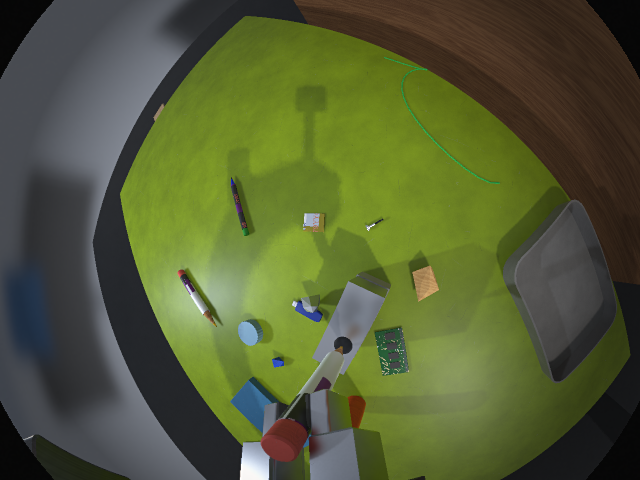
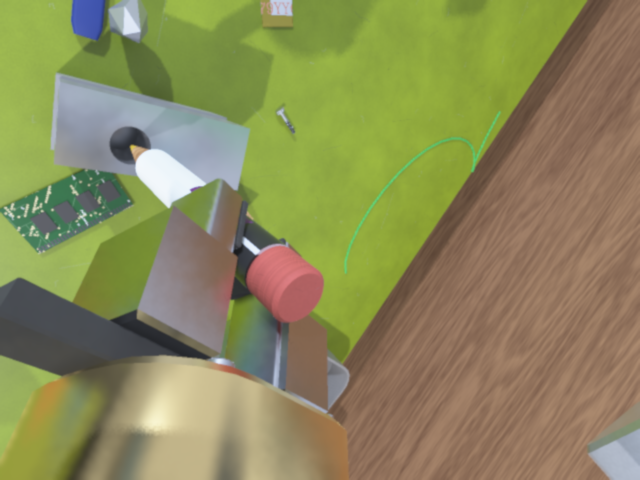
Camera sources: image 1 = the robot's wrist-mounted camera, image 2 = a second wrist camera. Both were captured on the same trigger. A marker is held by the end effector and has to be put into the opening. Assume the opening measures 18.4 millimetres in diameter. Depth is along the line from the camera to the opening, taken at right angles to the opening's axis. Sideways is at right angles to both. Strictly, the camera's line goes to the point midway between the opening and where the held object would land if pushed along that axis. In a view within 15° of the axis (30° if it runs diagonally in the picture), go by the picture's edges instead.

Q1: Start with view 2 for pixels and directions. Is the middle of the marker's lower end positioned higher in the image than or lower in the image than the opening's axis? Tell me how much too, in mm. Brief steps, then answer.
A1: Leading end at [132, 146], opening at [130, 145]
Gap along the axis ≈ 4.3 mm
Pushed straight in, it lands at [130, 145]
Its miss has a component of 0.5 px up in the image
Scale that way ≈ 2.12 px/mm
Offset = 0.5 / 2.12 = 0.2 mm
Answer: 0.2 mm higher
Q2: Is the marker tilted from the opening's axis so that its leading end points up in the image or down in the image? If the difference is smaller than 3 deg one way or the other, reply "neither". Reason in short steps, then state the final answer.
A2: Leading end at [132, 146]
50 mm back along its center line: [169, 180]
If it were straight, that would be at [152, 170]
The difference has a component of 12.2 px down in the image
At about 2.58 px/mm, that's 12.2 / 2.58 = 4.7 mm
Its rear end leans asin(4.7 / 50) = 5° that way, so its leading end points up in the image
Answer: Up
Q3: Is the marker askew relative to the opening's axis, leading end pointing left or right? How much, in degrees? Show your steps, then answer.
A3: Leading end at [132, 146]
50 mm back along its center line: [169, 180]
If it were straight, that would be at [152, 170]
The difference has a component of 15.1 px right
At about 2.74 px/mm, that's 15.1 / 2.74 = 5.5 mm
Its rear end leans asin(5.5 / 50) = 6° that way, so its leading end points left
Answer: 6 deg left
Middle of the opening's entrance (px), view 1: [343, 345]
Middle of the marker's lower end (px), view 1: [341, 347]
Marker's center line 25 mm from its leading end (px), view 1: [336, 356]
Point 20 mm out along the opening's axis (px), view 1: [336, 354]
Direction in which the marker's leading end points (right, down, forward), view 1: [0.26, 0.15, 0.96]
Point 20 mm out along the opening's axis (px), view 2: [137, 153]
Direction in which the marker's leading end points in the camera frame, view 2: [-0.61, -0.42, 0.67]
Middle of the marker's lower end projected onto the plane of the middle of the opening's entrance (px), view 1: [342, 345]
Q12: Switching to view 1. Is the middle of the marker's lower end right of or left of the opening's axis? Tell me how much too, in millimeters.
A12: 0.2 mm left
